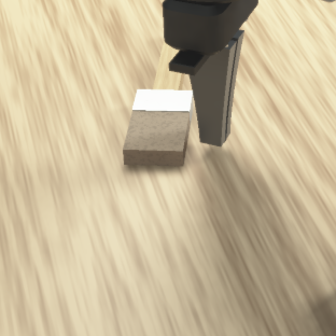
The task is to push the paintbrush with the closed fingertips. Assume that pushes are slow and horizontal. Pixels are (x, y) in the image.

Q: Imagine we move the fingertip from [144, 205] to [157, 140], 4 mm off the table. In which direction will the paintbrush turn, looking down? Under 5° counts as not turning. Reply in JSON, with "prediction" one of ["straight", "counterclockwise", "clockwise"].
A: {"prediction": "straight"}
